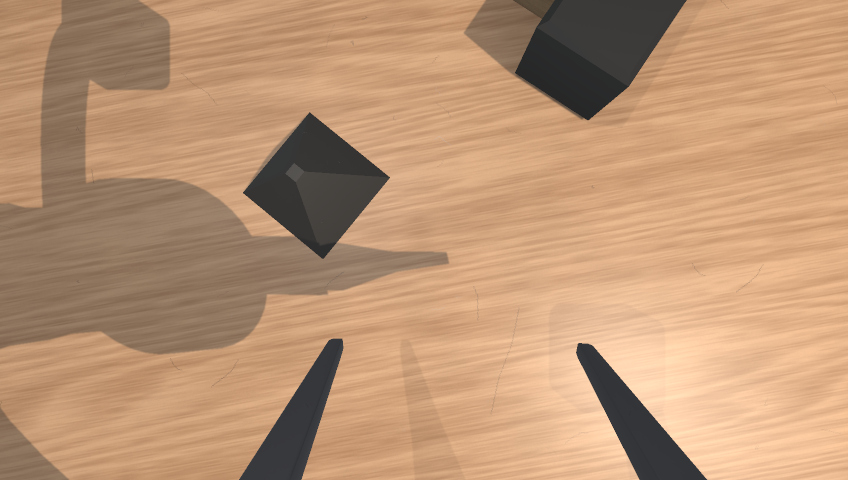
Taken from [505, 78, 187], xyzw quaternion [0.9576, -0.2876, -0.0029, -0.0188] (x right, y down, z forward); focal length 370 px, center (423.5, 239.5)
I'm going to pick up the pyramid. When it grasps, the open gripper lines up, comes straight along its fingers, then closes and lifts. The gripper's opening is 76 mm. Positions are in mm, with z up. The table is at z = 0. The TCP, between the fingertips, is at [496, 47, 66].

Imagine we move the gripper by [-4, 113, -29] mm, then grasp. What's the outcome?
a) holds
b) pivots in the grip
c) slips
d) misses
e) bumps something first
d

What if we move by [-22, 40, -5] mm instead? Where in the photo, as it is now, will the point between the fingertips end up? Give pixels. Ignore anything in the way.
[340, 280]

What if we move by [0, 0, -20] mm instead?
[455, 332]

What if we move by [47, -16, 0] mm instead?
[608, 308]
